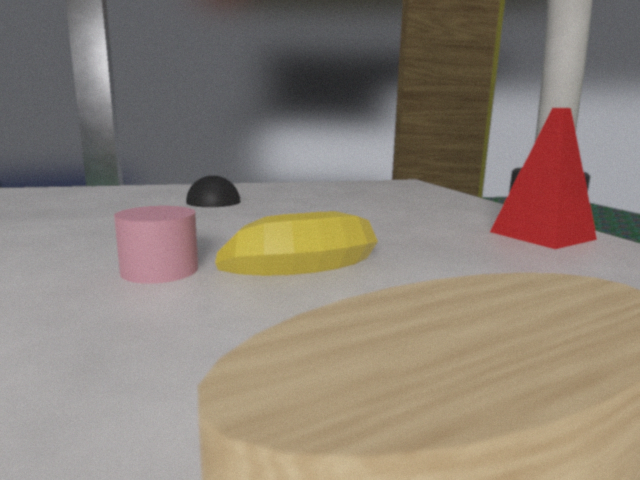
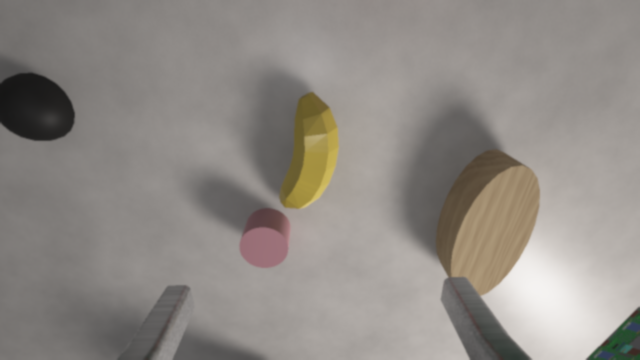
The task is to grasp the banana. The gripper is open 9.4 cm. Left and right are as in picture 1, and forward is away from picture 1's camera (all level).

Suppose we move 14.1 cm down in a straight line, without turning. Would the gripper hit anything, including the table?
No.
